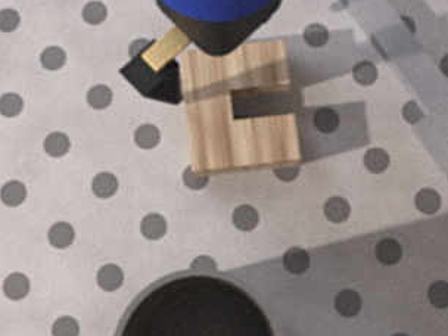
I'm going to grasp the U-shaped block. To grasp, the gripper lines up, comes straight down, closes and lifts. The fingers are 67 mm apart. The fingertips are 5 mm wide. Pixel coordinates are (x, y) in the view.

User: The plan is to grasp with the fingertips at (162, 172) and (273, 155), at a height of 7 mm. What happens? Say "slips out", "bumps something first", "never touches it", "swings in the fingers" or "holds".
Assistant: bumps something first
